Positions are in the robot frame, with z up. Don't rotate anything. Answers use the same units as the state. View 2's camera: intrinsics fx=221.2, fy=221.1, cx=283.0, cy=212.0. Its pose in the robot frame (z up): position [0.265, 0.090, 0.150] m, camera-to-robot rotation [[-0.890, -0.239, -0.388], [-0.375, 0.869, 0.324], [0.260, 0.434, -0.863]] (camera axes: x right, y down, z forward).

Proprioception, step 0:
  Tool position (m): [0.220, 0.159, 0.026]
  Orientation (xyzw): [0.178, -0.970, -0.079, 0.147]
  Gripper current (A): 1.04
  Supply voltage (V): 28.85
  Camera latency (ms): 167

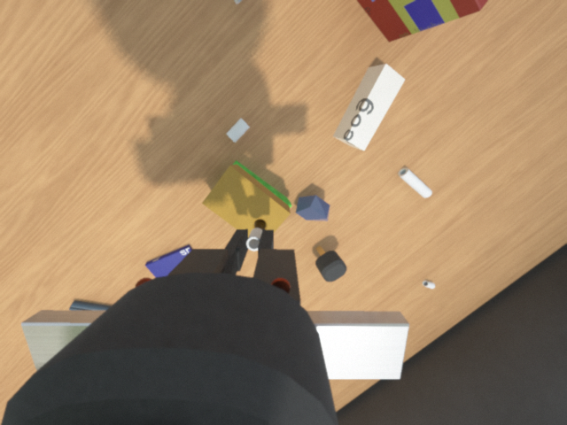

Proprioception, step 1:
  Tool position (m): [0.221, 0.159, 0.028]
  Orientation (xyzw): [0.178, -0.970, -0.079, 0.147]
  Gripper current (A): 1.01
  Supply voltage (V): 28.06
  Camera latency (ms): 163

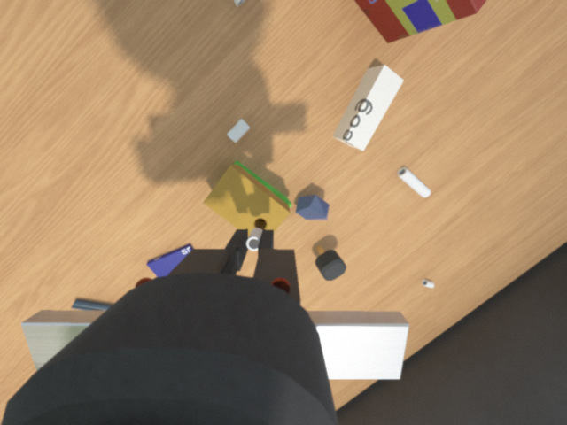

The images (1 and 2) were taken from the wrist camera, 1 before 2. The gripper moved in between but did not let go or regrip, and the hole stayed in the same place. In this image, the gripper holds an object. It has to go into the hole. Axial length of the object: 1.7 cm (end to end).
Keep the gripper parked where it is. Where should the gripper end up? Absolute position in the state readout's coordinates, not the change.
[0.221, 0.159, 0.028]
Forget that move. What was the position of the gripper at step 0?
[0.220, 0.159, 0.026]
